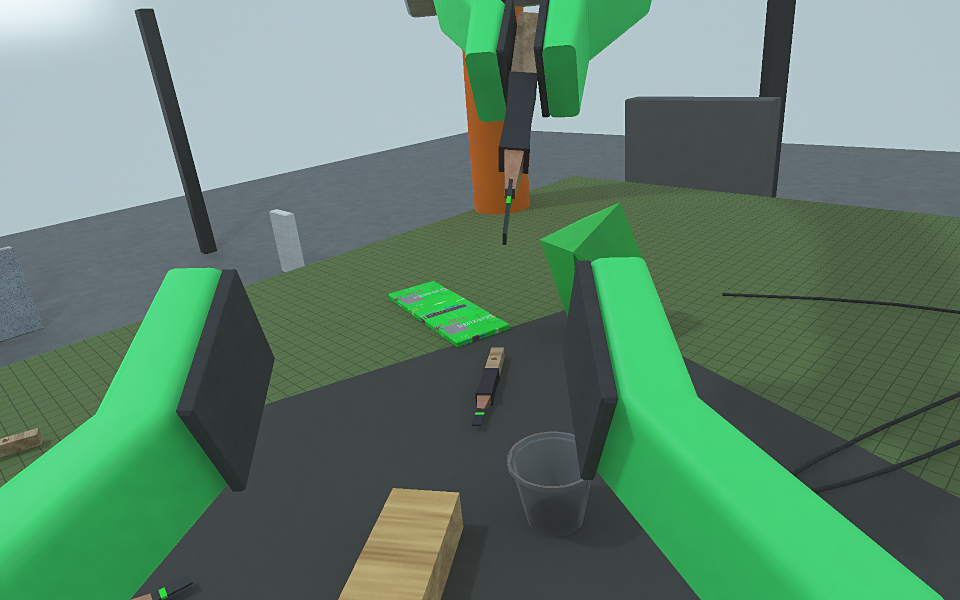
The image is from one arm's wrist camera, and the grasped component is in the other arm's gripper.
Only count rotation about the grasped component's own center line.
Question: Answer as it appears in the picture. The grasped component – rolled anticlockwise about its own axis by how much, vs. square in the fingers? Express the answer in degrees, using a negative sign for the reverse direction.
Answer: -10.0

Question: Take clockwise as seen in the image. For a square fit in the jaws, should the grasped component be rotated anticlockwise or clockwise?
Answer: anticlockwise

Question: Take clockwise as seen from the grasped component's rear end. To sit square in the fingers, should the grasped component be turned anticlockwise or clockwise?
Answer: clockwise
